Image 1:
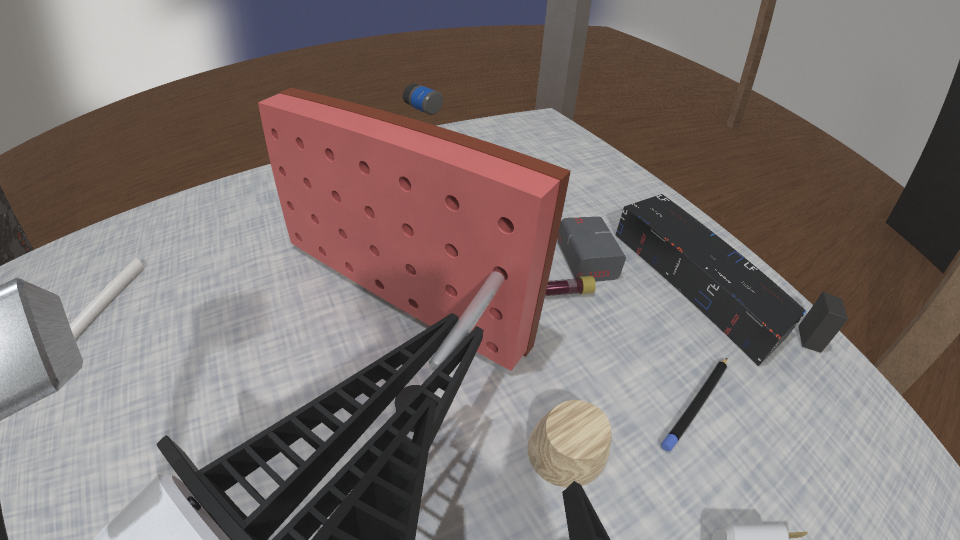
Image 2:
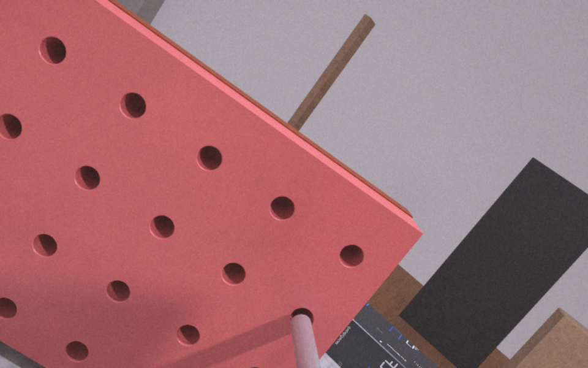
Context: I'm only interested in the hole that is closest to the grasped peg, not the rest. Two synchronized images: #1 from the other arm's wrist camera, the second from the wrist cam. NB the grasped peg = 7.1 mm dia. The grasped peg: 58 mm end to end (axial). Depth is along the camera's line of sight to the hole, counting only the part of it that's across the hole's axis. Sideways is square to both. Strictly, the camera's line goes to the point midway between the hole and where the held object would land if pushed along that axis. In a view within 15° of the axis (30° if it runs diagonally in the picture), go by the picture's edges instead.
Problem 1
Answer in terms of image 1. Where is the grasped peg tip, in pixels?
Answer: (498, 276)

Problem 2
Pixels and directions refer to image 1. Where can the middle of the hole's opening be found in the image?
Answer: (500, 273)

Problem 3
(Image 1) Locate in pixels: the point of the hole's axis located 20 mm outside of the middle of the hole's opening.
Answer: (476, 299)

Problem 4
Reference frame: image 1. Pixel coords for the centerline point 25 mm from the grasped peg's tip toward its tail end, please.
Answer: (474, 311)

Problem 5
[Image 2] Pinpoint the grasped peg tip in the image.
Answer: (300, 322)

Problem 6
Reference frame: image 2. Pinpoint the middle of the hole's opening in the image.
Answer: (301, 318)

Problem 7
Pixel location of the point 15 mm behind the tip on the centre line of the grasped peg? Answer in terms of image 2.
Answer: (305, 350)

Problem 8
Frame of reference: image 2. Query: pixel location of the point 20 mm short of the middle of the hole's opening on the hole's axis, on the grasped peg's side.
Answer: (302, 352)

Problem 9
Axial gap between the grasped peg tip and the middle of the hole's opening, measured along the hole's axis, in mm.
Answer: 1.5 mm

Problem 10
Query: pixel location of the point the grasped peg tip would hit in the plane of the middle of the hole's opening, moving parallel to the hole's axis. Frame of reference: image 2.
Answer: (300, 319)

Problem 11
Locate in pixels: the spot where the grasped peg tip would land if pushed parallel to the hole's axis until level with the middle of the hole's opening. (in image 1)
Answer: (499, 274)

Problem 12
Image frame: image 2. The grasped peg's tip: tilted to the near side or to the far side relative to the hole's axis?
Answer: Near side

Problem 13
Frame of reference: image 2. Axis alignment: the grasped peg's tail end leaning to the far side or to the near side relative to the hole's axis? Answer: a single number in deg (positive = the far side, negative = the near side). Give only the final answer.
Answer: 4

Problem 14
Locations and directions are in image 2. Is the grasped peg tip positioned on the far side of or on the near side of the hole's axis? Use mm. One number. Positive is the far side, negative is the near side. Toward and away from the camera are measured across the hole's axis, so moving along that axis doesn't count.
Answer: 0.4

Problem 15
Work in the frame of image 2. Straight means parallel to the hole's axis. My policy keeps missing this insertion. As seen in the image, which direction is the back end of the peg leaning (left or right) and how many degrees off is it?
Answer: Right, 6 degrees

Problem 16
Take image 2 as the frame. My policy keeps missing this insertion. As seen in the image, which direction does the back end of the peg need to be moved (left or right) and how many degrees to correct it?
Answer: Left, 6 degrees

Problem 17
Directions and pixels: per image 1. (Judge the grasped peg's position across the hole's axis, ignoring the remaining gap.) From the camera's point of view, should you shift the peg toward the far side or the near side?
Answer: The near side

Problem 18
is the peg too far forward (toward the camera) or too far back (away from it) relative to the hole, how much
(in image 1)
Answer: too far back, 0.6 mm
